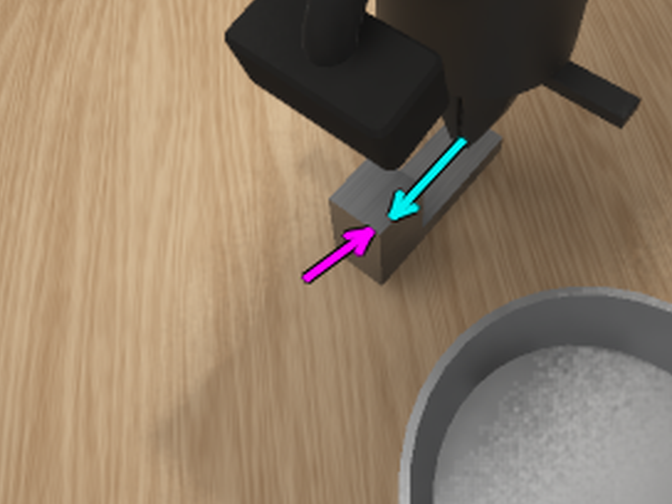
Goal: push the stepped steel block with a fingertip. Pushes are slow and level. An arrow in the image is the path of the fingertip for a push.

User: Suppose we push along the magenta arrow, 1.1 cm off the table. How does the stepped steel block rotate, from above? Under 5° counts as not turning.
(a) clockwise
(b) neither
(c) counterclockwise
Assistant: b
